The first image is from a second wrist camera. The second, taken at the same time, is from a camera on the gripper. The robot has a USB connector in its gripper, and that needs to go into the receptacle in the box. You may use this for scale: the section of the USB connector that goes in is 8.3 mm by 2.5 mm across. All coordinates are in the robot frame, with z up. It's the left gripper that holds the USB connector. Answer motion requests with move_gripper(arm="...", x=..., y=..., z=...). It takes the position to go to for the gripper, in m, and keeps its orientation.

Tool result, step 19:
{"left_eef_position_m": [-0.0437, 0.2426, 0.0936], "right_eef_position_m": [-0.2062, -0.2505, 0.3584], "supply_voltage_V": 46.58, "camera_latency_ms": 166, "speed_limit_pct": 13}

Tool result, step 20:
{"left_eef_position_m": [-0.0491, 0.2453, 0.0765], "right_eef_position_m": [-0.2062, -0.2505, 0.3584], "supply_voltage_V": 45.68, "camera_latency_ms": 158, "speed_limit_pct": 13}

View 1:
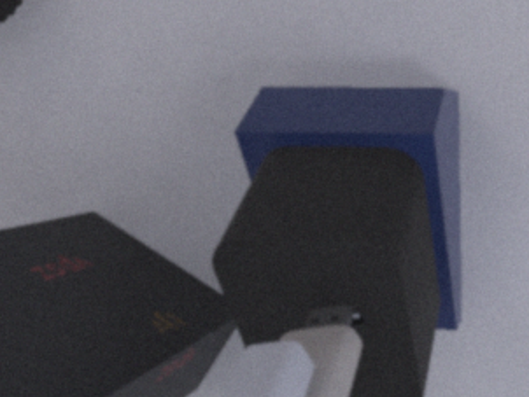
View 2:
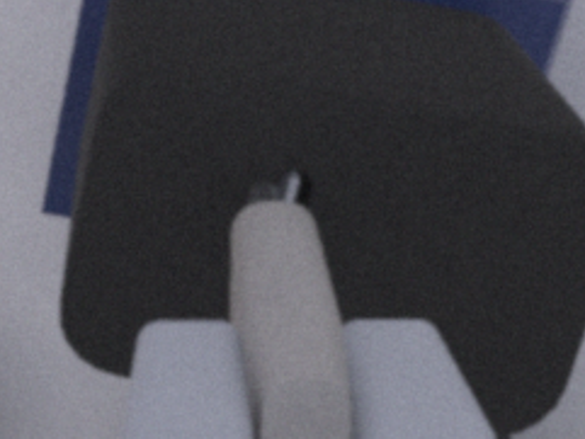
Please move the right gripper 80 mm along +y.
move_gripper(arm="right", x=-0.2062, y=-0.1705, z=0.3584)
